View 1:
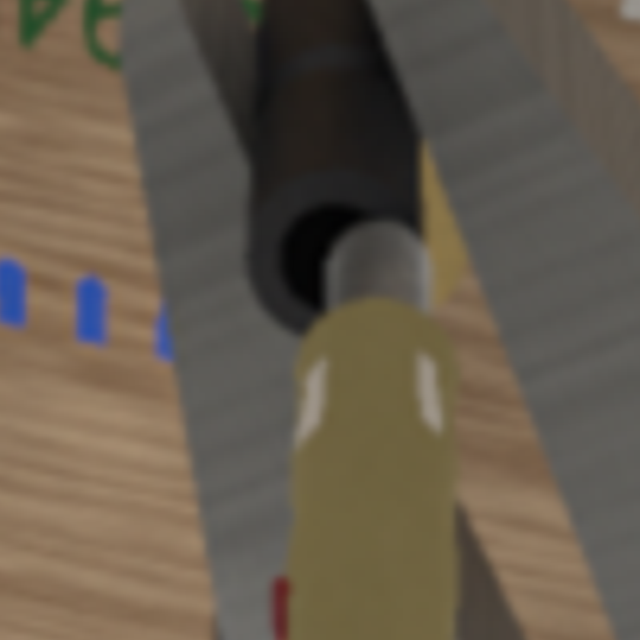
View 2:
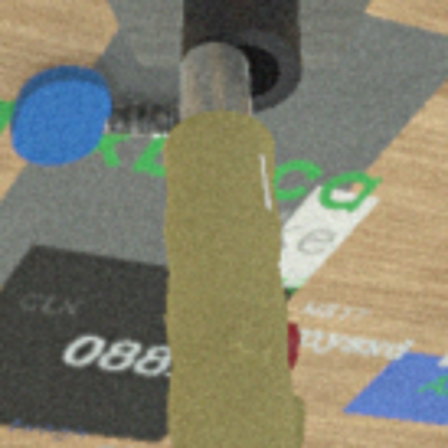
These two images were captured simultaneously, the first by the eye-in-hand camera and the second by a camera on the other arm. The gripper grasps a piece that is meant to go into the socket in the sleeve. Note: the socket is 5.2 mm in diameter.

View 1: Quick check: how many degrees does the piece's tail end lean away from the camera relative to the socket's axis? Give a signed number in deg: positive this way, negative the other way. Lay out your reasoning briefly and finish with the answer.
If it were straight, the piece would be seen about 30° from end-on
It's seen about 32° from end-on
Its tail end leans 32 - 30 = 2° farther from the camera, so its tip points closer to the camera
Answer: +2

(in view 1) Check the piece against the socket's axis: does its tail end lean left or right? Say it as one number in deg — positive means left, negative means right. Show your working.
Tip at (380, 267)
20 mm back along its center line: (372, 555)
If it were straight, that would be at (379, 536)
The difference has a component of 6.5 px left
At about 24.29 px/mm, that's 6.5 / 24.29 = 0.3 mm
Its tail end leans asin(0.3 / 20) = 1° that way, so its tip points right
Answer: +1
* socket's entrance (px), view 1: (334, 259)
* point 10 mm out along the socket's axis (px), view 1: (331, 387)
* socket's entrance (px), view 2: (242, 72)
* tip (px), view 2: (214, 66)
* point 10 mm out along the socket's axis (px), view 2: (244, 183)
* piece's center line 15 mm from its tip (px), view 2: (223, 233)
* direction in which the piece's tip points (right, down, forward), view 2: [-0.04, -0.69, 0.72]
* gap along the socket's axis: 0.4 mm
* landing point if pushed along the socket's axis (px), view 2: (214, 62)
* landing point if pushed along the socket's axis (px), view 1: (380, 262)

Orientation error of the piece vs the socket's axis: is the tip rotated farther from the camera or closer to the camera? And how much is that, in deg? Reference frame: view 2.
2° farther

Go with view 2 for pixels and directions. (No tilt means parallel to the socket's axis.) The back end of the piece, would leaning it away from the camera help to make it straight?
Yes
